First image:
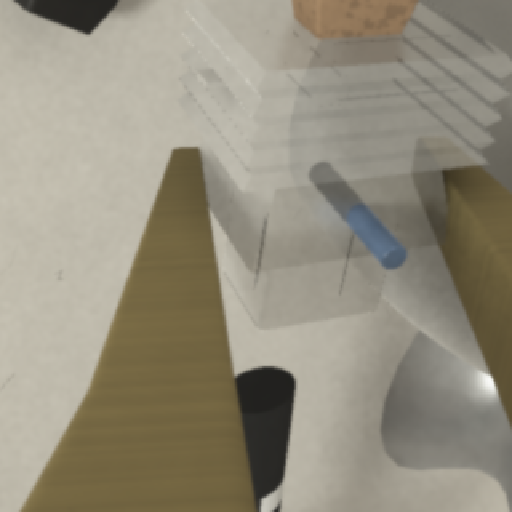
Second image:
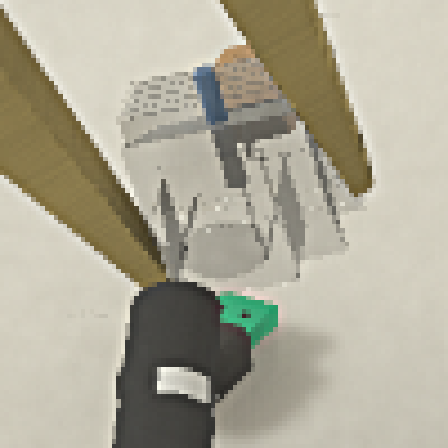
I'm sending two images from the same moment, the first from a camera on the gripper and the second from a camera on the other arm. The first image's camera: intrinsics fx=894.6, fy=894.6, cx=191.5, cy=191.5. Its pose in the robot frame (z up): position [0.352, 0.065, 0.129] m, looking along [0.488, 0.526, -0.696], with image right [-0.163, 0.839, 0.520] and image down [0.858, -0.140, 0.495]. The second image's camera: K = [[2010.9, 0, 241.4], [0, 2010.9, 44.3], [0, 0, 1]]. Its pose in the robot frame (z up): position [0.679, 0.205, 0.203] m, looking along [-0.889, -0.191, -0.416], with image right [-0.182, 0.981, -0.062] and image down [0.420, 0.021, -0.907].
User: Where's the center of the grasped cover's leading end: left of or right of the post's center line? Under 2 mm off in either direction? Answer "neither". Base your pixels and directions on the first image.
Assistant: right
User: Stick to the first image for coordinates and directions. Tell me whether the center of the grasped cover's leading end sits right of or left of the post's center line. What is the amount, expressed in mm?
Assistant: 4 mm right
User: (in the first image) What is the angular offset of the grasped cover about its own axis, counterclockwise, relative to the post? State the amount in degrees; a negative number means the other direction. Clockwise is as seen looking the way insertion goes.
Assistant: -12
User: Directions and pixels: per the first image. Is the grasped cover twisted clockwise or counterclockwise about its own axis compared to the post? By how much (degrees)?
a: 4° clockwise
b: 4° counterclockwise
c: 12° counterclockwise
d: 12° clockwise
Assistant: d
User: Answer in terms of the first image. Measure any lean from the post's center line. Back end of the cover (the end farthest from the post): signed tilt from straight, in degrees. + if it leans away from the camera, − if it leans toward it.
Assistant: 3°
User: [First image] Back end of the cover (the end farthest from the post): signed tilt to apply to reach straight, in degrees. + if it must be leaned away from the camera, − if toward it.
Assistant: -3°
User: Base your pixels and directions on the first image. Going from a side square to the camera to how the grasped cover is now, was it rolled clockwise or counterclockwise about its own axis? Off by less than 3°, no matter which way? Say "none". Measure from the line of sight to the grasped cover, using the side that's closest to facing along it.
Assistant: counterclockwise
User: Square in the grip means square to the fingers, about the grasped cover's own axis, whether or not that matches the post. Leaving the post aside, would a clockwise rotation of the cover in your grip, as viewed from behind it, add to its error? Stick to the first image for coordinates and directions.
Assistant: No
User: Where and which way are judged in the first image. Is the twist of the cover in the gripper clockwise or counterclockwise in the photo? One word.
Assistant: counterclockwise
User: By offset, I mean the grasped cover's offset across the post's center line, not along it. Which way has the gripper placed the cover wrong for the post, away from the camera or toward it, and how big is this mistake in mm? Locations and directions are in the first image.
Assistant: Away from the camera, 5 mm.
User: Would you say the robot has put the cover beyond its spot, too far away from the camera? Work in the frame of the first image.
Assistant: Yes
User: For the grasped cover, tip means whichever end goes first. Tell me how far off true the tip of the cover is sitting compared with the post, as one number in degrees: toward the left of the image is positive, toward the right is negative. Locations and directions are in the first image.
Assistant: 3°
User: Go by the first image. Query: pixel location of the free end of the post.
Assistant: (259, 389)
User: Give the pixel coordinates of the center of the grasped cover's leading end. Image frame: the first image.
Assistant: (297, 289)
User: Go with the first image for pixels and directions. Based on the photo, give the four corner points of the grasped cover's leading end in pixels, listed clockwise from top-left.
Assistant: (220, 268), (332, 251), (379, 312), (258, 332)
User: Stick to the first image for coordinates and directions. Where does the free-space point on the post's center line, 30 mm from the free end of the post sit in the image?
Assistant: (274, 236)
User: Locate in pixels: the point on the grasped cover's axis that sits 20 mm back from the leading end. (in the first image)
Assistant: (319, 175)
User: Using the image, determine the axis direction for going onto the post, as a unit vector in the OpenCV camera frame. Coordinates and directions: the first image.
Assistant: [-0.02, 0.82, 0.57]
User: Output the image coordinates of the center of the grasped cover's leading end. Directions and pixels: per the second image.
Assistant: (225, 250)
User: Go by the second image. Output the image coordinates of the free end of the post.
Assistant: (176, 307)
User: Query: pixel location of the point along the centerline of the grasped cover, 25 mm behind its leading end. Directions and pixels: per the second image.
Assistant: (241, 170)
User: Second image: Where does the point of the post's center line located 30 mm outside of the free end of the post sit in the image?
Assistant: (185, 202)
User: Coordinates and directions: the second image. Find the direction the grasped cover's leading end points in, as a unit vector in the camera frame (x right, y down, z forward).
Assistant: [-0.09, 0.42, -0.90]
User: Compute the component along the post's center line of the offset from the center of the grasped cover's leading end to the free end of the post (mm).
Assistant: 17
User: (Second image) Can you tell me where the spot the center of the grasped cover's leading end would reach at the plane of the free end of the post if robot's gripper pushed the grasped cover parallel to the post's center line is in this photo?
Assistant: (221, 311)
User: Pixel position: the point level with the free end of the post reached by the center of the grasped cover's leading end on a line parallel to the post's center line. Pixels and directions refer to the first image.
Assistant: (288, 370)
